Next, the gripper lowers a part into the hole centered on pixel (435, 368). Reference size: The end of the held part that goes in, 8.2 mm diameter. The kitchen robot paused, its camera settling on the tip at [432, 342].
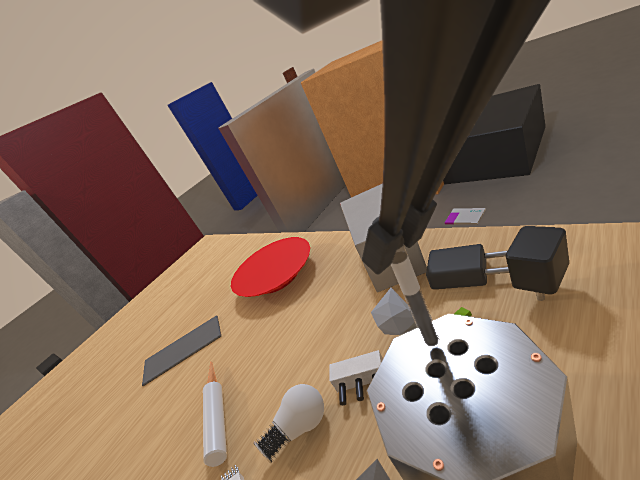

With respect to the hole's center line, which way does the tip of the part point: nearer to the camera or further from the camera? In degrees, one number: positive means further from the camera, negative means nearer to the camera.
0
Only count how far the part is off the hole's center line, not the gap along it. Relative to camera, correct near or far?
Near
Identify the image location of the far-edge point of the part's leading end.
[430, 337]
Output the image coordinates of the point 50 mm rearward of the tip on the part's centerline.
[403, 269]
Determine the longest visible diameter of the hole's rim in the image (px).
18 px
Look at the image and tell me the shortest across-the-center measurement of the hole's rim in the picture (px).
15 px
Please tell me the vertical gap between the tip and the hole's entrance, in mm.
3.7 mm
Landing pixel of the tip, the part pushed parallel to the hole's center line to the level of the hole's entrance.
[434, 347]
